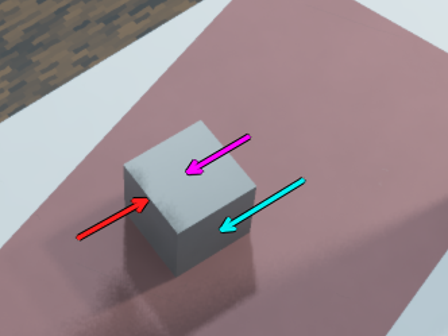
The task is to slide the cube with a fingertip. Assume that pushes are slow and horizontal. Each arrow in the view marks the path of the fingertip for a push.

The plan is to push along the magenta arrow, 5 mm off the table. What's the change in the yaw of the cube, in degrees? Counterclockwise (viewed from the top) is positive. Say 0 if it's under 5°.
6
